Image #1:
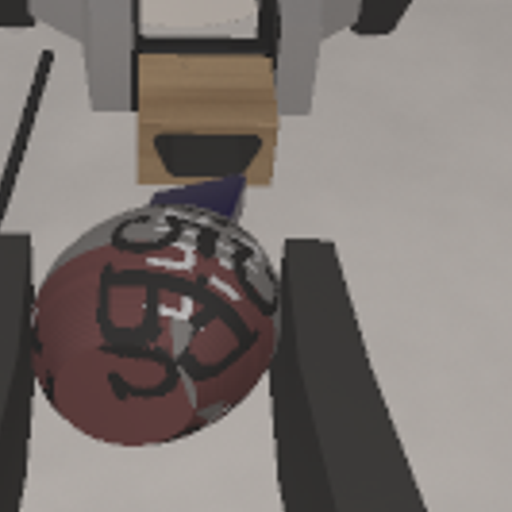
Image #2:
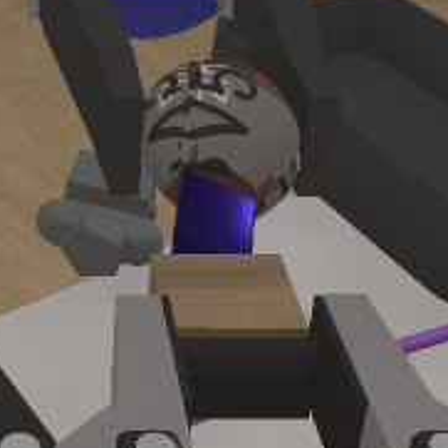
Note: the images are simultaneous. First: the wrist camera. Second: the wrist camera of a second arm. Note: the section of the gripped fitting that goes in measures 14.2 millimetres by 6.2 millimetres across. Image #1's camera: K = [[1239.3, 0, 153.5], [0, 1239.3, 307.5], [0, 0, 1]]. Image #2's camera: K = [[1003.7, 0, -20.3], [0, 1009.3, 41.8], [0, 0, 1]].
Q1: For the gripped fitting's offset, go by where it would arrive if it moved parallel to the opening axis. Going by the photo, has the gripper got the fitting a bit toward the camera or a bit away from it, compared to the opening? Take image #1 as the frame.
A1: A bit away from the camera, 2.1 mm.
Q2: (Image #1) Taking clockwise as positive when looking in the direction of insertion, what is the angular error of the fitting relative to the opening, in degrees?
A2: -23°
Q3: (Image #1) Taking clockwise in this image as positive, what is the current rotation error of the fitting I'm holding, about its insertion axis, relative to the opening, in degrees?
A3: -23°
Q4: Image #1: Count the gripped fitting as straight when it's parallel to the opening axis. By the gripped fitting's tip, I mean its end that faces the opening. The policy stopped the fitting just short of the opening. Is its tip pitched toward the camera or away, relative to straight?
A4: Its tip is pitched away from the camera.
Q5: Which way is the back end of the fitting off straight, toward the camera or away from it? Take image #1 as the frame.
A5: Toward the camera, by 13°.
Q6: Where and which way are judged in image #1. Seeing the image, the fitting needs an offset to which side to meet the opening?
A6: The right
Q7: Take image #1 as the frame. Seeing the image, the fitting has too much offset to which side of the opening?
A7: The left
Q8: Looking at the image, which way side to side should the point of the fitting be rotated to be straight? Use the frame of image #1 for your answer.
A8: Left
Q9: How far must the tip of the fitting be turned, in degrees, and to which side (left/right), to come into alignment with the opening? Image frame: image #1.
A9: 13 degrees, left
